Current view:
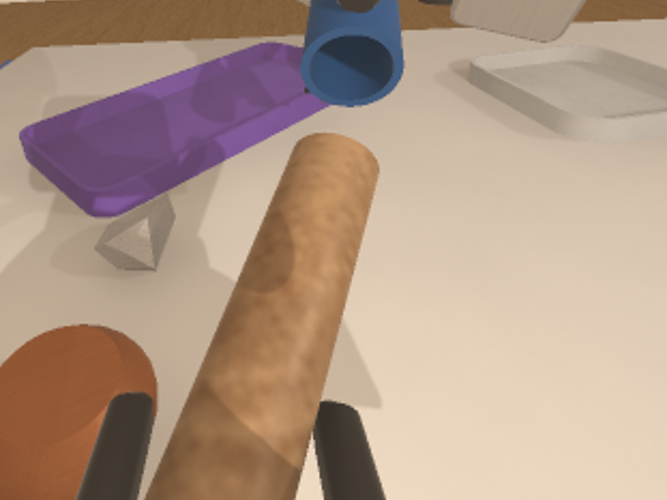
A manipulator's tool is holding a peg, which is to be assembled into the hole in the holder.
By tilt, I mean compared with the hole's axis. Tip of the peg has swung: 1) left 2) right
2

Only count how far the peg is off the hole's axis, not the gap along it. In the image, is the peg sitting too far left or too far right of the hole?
Left

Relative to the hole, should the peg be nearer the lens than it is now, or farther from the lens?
Nearer

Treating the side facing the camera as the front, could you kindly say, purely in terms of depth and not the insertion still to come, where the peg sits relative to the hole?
Behind it
